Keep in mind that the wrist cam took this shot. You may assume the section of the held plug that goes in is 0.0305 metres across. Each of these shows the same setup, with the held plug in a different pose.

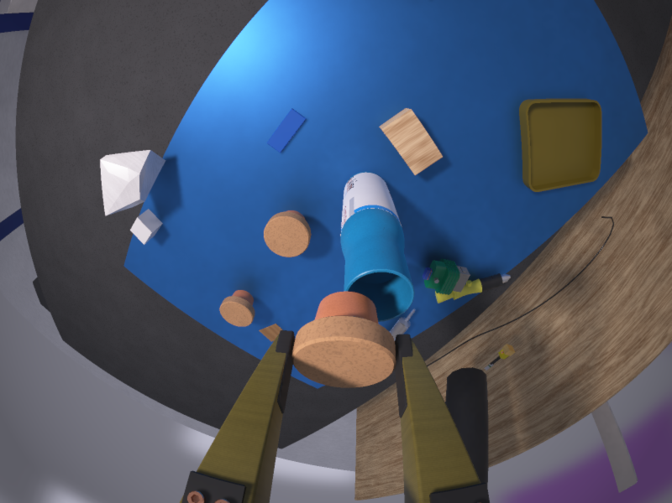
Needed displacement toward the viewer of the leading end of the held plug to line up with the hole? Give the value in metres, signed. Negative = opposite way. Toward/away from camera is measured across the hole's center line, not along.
0.0052
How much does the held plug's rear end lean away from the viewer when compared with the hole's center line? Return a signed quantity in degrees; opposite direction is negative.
5
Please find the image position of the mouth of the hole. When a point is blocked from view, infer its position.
(379, 298)
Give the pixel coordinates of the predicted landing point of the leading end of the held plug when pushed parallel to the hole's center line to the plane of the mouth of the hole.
(347, 307)

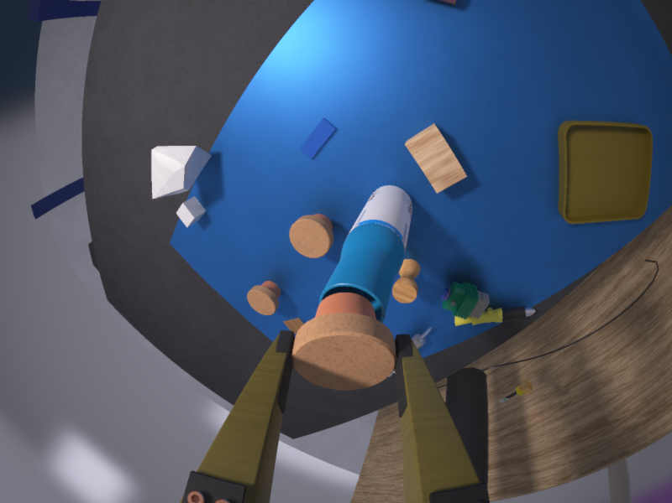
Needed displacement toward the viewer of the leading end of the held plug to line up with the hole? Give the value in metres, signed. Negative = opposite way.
-0.0010
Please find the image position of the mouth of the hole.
(351, 310)
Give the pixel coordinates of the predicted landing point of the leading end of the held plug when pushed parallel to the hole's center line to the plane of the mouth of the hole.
(348, 308)

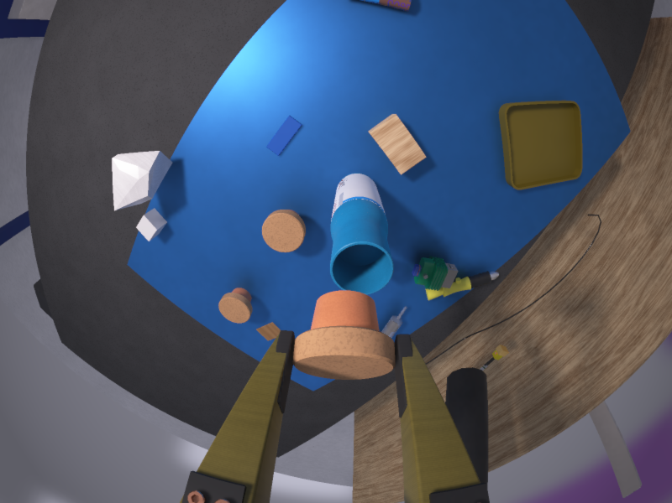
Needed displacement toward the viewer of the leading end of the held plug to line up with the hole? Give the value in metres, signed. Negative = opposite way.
0.0046
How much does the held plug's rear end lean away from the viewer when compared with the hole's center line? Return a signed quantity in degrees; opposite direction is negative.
22
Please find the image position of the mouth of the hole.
(361, 270)
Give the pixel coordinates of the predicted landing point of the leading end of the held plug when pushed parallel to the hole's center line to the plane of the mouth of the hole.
(346, 277)

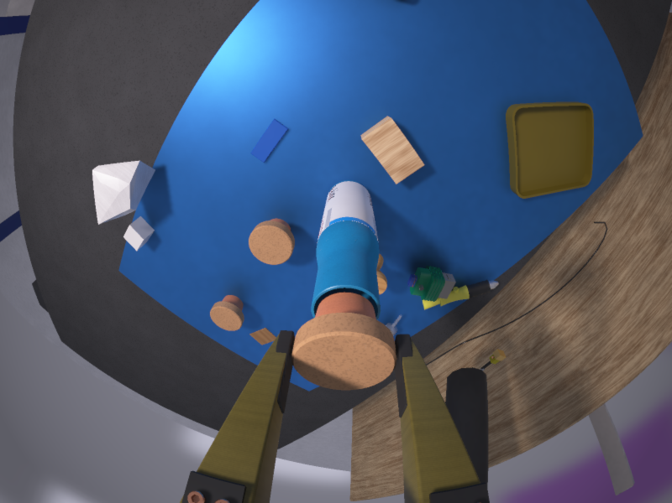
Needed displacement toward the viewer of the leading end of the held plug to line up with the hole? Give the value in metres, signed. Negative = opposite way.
0.0001
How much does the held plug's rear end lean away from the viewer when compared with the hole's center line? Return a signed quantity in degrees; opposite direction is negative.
0
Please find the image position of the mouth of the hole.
(345, 312)
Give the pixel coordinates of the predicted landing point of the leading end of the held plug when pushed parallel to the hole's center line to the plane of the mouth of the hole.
(345, 312)

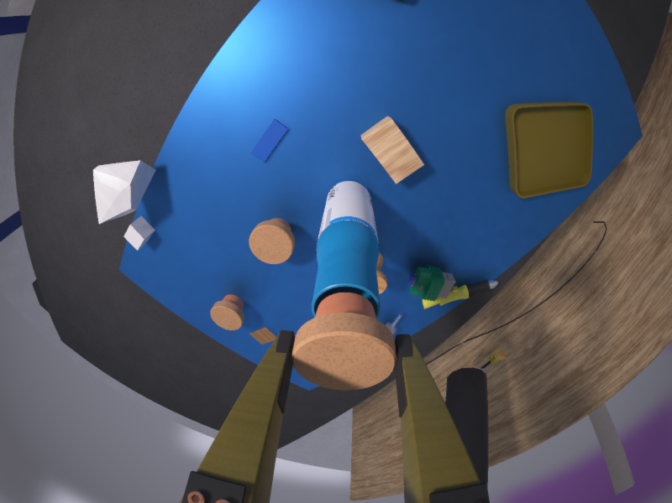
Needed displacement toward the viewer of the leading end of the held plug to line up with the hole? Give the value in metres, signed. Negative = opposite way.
0.0000
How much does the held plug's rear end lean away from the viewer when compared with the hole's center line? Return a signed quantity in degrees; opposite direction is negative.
0
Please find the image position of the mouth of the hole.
(345, 310)
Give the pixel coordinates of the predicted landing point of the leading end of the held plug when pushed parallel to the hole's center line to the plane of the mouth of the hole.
(345, 310)
